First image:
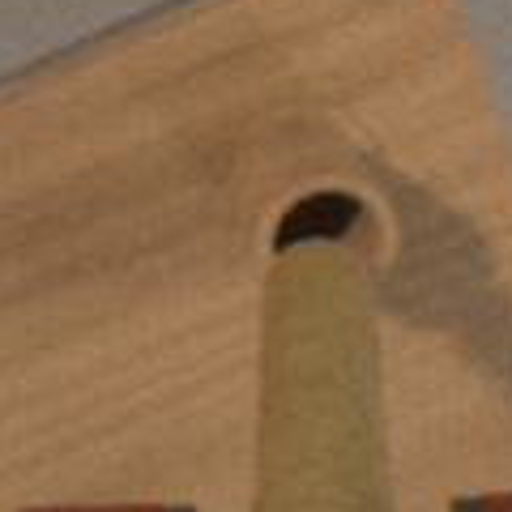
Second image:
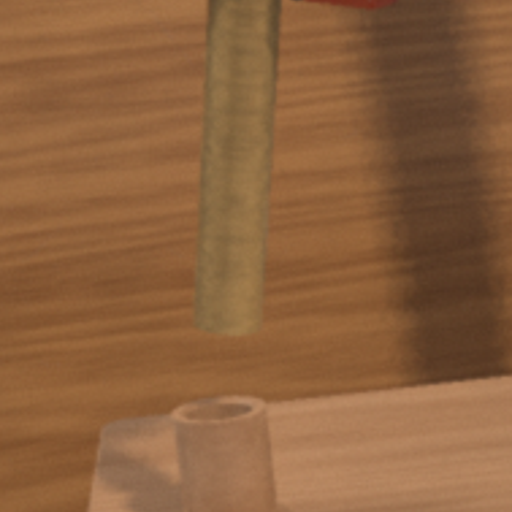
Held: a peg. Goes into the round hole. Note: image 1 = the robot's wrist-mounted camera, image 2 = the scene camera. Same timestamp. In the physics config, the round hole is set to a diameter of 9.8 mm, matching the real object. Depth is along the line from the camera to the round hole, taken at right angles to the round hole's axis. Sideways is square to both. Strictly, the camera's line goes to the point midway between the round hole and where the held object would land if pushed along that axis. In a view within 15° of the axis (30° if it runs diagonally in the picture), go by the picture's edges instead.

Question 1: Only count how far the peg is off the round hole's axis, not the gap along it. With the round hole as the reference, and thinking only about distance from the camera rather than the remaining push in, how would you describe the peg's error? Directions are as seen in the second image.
Closer to the camera than the target

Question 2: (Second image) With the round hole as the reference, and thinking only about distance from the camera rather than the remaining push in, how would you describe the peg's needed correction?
Further from the camera

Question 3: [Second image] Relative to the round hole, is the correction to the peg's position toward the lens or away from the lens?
Away from the lens

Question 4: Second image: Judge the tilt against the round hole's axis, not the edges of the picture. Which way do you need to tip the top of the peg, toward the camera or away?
away

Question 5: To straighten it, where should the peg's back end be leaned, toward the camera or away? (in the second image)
It should be leaned away from the camera.

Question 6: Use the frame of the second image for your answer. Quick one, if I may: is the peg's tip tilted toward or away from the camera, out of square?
Away

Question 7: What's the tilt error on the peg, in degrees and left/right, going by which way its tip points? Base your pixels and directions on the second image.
9° left

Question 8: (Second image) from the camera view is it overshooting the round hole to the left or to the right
to the right

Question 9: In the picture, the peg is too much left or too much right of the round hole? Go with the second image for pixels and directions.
Too much right
